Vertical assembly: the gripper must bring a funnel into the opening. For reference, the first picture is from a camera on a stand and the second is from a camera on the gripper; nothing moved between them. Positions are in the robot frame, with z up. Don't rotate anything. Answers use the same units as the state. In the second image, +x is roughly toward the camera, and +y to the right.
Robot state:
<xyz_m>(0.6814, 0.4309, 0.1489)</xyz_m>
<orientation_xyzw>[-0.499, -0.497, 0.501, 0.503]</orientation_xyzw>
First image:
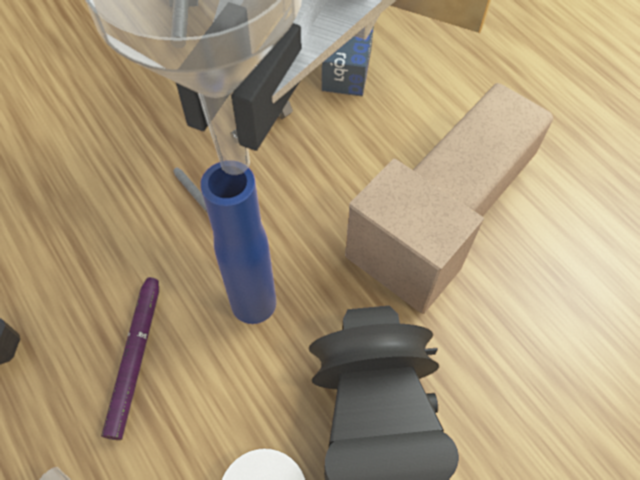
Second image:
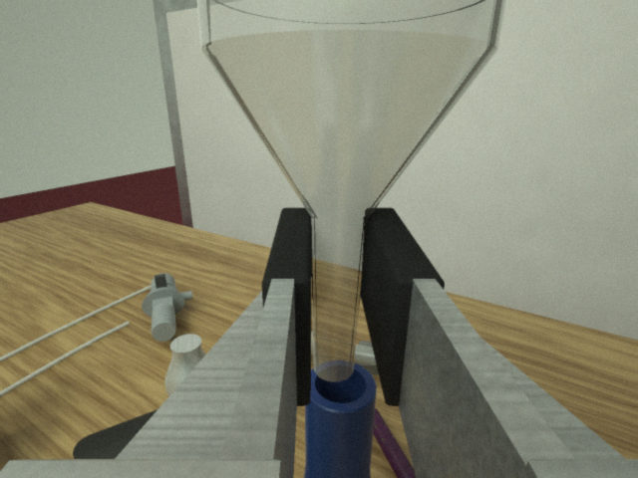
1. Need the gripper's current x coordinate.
0.6814 m

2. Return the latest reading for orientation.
[-0.499, -0.497, 0.501, 0.503]

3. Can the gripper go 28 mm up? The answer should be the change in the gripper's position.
(0.0000, 0.0000, 0.0280)
